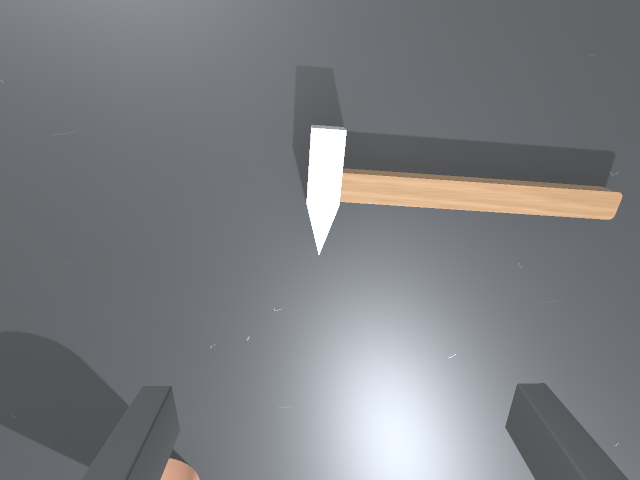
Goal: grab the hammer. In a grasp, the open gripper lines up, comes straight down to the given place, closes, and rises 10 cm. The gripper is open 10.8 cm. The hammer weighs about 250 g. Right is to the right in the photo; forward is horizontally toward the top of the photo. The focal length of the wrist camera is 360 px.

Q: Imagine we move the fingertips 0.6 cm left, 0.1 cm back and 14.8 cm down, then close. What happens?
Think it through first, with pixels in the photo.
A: Open fingertips: (242, 239) and (396, 239)
Their height above the table: 0.6 cm
Way in: clear.
The fingers overlap it by 1.5 cm from their tips.
Width at the pads: 0.8 cm
Once gripped, the pads press on it about 15° from head-on.
Weight: about 250 g
Center of mass: (344, 182), 4.3 cm horizontally from the middle of where it's gripped
The pads can hold that.
Answer: It's held firmly, and lifts cleanly.
